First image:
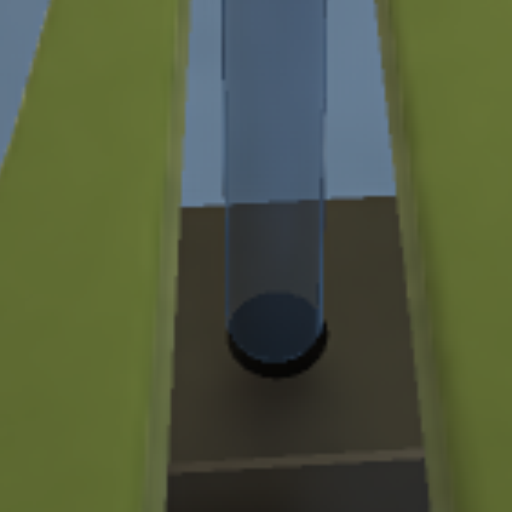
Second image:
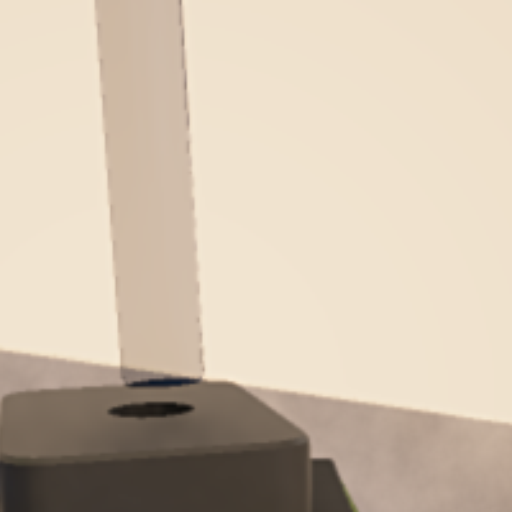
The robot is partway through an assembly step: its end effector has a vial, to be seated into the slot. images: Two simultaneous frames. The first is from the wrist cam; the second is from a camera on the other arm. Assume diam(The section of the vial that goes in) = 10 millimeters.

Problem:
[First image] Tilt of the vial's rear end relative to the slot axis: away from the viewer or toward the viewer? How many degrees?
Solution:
1 degree away

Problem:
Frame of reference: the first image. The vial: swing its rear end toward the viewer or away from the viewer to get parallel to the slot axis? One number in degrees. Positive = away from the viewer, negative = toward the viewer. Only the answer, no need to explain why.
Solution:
-1

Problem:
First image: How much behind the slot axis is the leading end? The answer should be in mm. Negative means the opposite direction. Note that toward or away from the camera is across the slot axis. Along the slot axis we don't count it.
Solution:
-2

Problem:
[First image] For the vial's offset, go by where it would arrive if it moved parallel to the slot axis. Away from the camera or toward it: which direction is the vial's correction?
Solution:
Away from the camera.

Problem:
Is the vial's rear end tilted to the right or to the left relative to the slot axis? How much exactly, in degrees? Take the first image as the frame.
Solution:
2 degrees right
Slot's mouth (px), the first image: (277, 334)
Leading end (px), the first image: (274, 324)
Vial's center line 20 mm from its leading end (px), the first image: (274, 174)
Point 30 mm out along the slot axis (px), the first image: (269, 113)
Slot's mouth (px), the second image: (150, 409)
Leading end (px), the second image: (163, 382)
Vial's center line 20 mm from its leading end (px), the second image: (152, 215)
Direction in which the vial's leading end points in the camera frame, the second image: [0.07, 0.99, 0.14]
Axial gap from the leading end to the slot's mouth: 3 mm
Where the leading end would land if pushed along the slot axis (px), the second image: (164, 409)
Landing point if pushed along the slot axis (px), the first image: (275, 347)
